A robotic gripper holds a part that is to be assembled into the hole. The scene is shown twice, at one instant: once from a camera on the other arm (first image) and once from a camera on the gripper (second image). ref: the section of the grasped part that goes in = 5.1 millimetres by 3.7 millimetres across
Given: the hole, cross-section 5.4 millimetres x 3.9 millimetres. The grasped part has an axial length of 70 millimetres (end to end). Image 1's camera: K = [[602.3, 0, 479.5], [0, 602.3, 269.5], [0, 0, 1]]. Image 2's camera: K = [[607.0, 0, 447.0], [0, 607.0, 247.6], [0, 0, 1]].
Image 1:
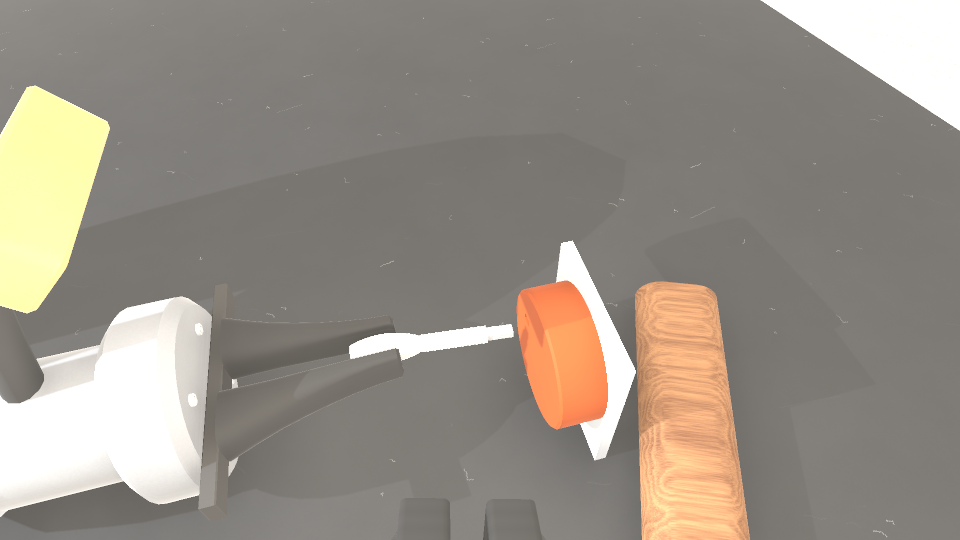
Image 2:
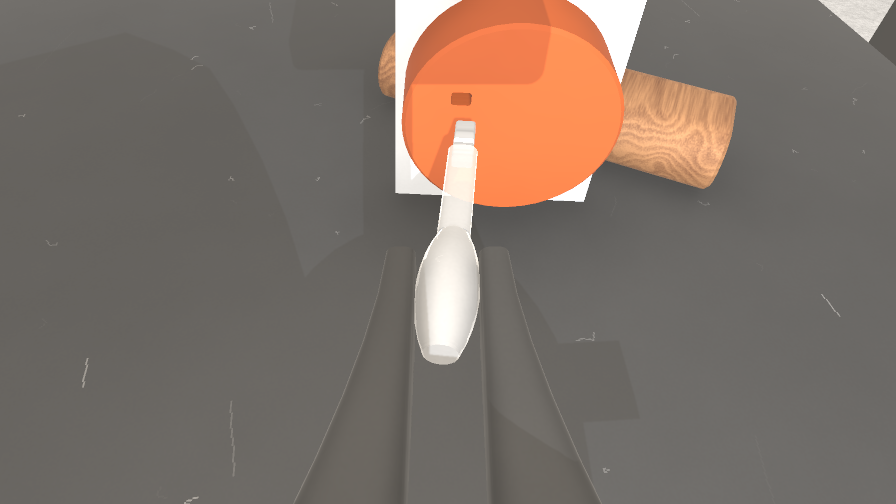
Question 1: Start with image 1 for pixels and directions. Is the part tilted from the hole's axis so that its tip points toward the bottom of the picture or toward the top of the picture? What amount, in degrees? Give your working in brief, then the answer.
Tip at [512, 330]
50 mm back along its center line: [397, 346]
If it were straight, that would be at [398, 356]
The difference has a component of 9.2 px toward the top of the picture
At about 2.37 px/mm, that's 9.2 / 2.37 = 3.9 mm
Its back end leans asin(3.9 / 50) = 4° that way, so its tip points toward the bottom of the picture
=> down, 4°

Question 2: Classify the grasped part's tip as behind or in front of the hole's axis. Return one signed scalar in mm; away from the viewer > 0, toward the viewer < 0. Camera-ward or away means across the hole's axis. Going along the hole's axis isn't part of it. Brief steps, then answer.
Image 1: tip at [512, 330], hole at [527, 319]
Image 2: tip at [465, 126], hole at [461, 99]
Let g be the gap along the axis, d the offset away from image 1's camera, and s the offset downward in image 1
s ≈ 3.1 mm
In image 1 it looks 7.2 mm out along the axis: 0.98 g + 0.2 d = 7.2
In image 2 it looks 1.0 mm across the axis (right is positive): -0.63 d + 0.78 s = 1.0
Solving: g = 6.9 mm, d = 2.3 mm
=> 2.3

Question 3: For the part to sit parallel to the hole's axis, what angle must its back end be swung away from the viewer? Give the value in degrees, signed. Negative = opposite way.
-2

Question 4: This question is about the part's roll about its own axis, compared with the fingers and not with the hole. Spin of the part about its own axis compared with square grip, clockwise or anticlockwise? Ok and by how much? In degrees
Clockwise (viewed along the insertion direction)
0°
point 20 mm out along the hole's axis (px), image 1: [482, 329]
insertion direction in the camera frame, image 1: [0.97, -0.20, 0.15]
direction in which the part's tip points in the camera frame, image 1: [0.99, -0.13, 0.10]
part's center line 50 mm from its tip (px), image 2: [449, 272]
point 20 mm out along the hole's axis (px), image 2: [462, 147]
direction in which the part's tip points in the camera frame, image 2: [0.09, -0.73, 0.68]
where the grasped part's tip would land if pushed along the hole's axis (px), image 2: [465, 110]
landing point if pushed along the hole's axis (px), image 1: [527, 327]

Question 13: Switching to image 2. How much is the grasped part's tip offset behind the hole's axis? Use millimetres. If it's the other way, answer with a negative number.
3.7

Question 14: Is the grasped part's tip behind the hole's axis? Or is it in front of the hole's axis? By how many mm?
behind, 3.7 mm
